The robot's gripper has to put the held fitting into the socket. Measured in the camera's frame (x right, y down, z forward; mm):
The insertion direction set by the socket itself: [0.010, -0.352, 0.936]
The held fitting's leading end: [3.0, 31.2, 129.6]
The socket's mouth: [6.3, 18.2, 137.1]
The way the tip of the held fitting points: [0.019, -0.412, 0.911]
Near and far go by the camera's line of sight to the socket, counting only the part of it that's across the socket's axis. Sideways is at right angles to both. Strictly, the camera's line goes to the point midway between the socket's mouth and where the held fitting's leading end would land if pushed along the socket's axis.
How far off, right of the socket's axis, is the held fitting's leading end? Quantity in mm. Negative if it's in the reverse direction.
-3.7
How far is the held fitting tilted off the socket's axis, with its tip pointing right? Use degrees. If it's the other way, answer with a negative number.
0.7
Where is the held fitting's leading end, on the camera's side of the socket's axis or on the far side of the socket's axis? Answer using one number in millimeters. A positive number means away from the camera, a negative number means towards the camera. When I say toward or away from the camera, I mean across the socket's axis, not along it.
9.3
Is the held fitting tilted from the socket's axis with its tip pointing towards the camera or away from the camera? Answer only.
Towards
